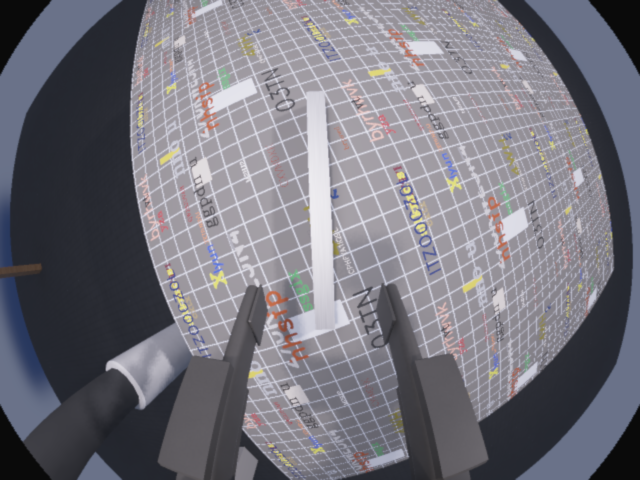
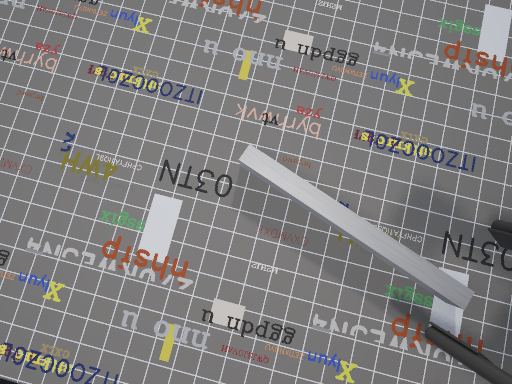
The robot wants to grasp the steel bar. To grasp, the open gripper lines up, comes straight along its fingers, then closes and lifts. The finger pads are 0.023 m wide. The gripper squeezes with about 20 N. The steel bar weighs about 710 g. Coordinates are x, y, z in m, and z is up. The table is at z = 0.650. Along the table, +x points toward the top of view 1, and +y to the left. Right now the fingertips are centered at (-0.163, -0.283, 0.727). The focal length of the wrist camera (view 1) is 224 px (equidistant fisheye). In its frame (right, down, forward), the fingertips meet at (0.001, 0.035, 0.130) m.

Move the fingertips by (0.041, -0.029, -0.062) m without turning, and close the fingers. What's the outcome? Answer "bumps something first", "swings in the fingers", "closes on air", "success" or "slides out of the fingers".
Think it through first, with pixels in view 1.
Open fingertips: (315, 232) and (393, 232)
Their height above the table: 0.015 m
Way in: a finger hits the steel bar at (314, 254).
Answer: bumps something first

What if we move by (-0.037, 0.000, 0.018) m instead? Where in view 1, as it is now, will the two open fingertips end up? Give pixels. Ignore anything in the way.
(262, 365) and (381, 364)

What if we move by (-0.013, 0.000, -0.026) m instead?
(274, 305) and (369, 304)
